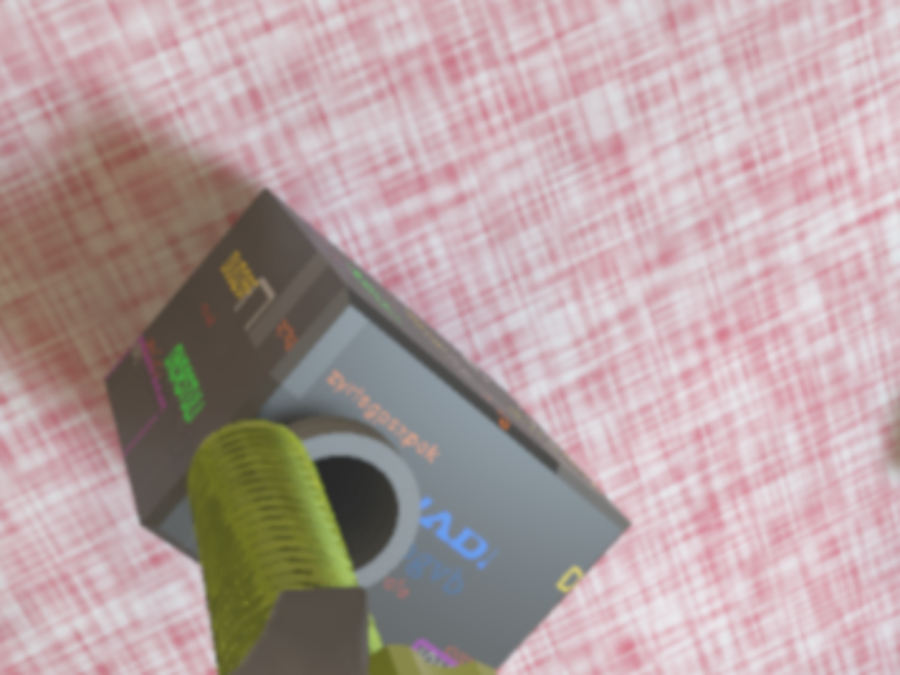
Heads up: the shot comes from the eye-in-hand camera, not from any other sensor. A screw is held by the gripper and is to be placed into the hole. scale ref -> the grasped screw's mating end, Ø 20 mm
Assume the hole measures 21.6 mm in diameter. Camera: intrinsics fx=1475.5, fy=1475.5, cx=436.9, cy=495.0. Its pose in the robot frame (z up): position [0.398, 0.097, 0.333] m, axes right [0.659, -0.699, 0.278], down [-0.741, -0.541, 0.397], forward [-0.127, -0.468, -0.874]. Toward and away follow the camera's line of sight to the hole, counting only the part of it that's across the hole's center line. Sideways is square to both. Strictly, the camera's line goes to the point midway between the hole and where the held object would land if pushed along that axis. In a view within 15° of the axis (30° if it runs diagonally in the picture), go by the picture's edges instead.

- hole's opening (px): [334, 517]
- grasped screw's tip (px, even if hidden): [251, 477]
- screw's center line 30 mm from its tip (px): [272, 558]
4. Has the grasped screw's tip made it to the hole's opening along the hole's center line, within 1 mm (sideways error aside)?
yes
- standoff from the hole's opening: 0.001 m
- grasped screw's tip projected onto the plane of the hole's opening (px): [250, 475]
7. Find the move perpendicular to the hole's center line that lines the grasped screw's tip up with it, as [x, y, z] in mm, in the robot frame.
[2.5, -15.5, 0.0]
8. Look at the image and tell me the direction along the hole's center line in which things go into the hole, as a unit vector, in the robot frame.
[0.00, 0.00, -1.00]
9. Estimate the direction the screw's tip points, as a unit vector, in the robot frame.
[0.03, -0.07, -1.00]
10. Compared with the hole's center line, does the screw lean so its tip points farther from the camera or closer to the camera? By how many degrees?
farther, 3°
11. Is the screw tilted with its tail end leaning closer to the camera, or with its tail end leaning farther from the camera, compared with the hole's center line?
closer
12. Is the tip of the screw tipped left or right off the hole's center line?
right
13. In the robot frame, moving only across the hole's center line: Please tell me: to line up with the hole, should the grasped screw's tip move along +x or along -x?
+x
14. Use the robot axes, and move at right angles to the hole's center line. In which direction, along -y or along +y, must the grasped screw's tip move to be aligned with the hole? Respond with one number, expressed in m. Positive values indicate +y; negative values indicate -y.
-0.016
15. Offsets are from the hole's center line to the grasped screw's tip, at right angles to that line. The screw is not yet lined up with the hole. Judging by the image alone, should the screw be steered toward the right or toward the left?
Toward the right
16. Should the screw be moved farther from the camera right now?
Yes
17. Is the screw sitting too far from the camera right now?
No
